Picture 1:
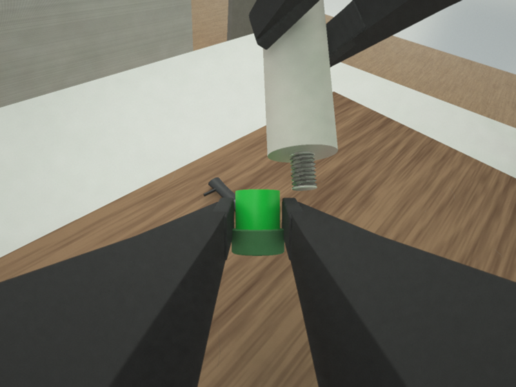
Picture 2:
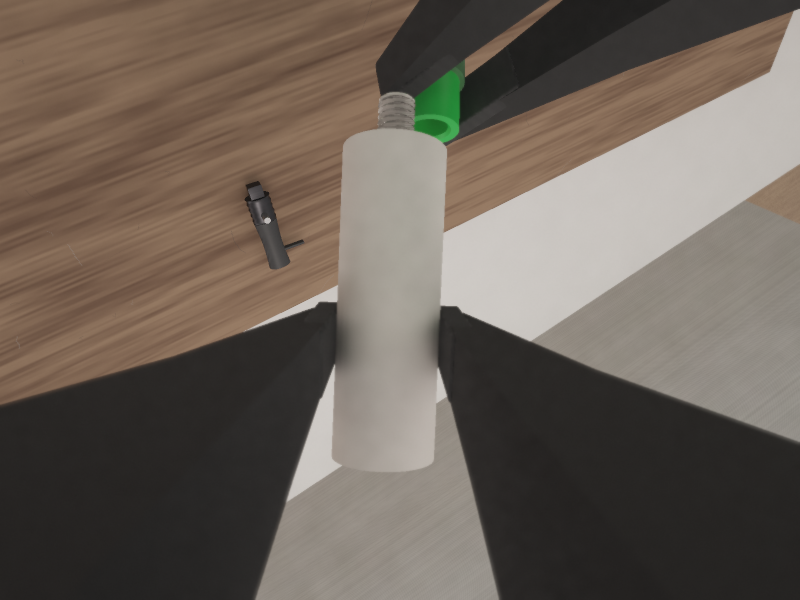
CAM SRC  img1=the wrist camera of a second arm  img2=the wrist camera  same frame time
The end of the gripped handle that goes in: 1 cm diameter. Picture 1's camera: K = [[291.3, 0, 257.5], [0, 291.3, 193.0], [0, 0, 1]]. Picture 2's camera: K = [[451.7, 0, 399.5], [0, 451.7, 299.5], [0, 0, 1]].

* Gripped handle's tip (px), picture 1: [304, 189]
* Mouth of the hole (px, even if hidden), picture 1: [257, 191]
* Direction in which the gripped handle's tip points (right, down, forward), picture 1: [0.05, 0.99, -0.12]
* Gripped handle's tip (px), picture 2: [397, 101]
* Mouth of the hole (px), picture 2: [429, 130]
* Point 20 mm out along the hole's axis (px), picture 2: [428, 194]
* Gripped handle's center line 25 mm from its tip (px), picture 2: [393, 193]
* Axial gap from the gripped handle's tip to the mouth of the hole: 0.4 mm
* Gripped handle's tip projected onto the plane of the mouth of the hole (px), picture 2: [397, 99]
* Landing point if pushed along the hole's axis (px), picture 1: [304, 190]
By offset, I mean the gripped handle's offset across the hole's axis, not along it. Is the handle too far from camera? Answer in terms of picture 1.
No
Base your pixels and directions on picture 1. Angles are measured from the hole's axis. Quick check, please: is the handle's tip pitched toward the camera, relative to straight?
Yes
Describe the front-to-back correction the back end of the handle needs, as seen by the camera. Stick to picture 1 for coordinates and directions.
Leaning toward the camera
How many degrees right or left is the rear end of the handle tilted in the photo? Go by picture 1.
3° left.
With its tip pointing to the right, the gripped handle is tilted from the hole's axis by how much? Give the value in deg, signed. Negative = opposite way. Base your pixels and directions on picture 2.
0
